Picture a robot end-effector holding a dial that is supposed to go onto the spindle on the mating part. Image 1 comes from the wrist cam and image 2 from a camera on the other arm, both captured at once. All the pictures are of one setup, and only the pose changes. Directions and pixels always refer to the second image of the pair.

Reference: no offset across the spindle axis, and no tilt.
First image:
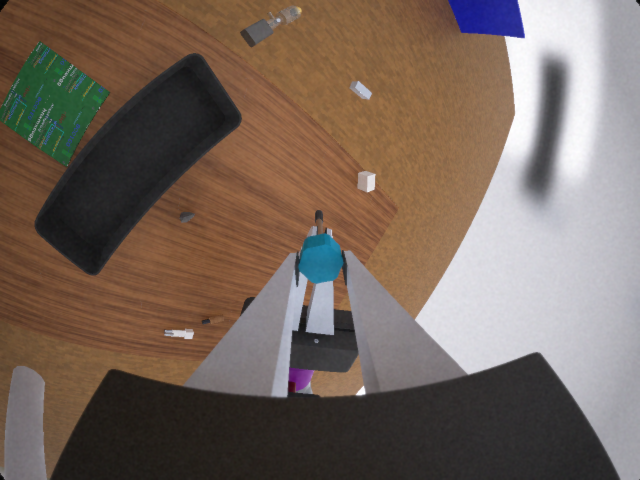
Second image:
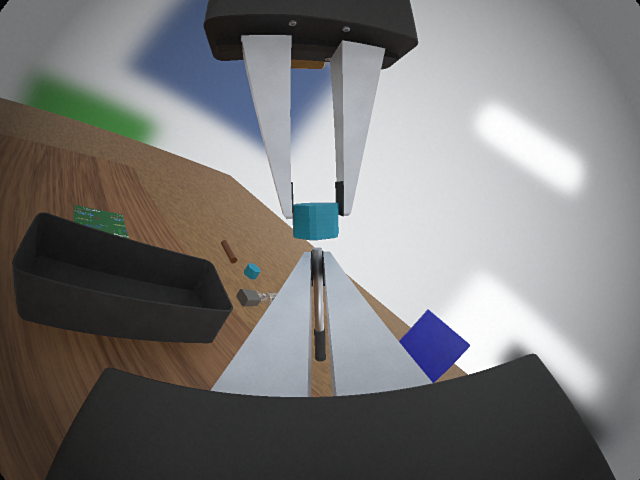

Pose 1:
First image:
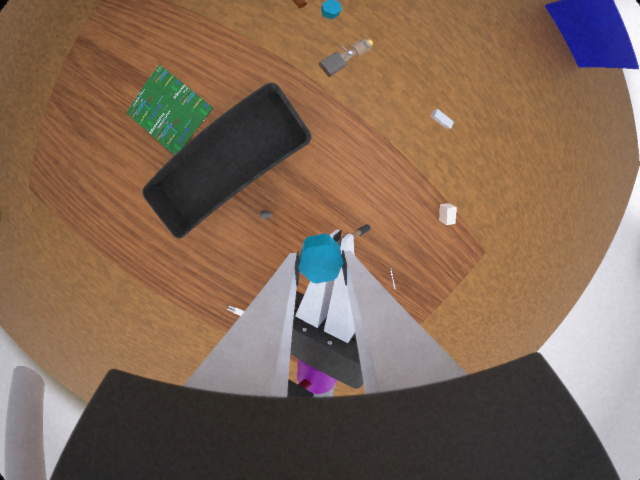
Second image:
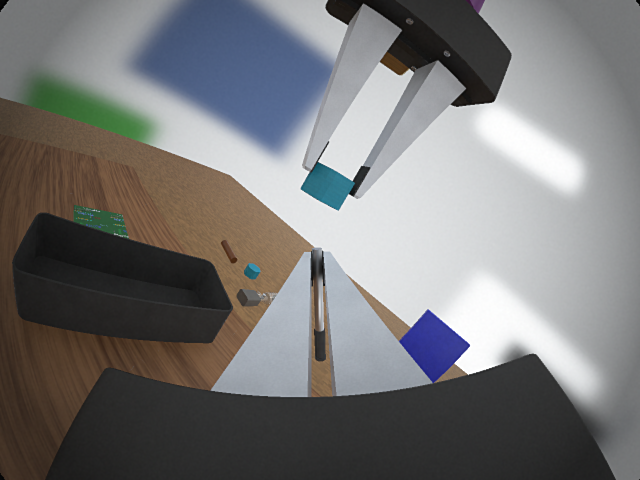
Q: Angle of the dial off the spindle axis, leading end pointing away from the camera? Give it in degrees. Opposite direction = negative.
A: 1.8
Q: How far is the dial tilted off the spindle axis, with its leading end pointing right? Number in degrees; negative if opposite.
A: -30.9
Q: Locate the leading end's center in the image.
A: (320, 199)
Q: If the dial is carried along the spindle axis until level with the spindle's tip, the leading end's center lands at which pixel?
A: (321, 246)
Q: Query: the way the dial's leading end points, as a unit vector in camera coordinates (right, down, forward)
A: [-0.49, 0.84, 0.21]
